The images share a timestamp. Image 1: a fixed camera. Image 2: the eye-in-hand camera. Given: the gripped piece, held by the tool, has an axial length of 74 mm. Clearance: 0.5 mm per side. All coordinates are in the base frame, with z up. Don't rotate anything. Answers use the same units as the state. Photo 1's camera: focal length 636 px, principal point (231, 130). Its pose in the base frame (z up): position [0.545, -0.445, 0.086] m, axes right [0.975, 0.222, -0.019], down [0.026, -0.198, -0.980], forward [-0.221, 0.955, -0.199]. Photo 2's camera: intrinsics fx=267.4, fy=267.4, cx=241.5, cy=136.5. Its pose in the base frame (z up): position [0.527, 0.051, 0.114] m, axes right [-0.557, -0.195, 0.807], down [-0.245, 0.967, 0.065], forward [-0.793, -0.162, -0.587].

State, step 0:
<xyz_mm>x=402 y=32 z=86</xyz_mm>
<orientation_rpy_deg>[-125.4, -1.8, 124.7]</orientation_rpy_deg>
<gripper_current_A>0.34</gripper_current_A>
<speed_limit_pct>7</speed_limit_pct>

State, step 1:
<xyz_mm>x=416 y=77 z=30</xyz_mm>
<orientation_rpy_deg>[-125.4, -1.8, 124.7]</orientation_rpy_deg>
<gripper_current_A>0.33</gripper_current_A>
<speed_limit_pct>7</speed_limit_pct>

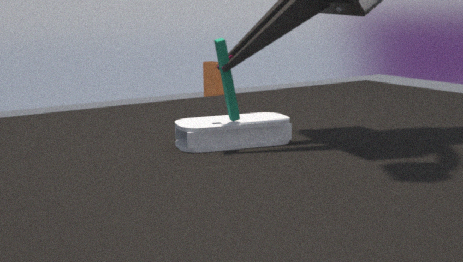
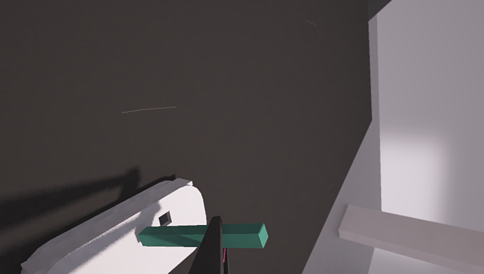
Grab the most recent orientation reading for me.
[-125.4, -1.8, 124.7]

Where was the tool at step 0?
x=402 y=32 z=86
